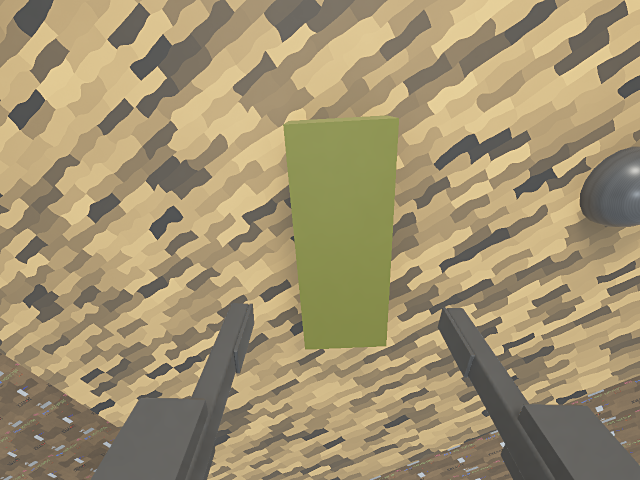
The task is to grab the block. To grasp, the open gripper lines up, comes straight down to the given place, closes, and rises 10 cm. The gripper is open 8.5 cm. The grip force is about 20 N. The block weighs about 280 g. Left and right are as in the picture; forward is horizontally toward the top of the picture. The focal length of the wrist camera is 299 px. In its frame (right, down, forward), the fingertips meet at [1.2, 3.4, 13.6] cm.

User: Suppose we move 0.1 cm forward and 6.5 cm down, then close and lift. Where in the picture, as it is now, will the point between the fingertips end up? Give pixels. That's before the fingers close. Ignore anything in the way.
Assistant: [338, 249]

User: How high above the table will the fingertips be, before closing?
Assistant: 2.7 cm

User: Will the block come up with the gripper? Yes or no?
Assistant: Yes
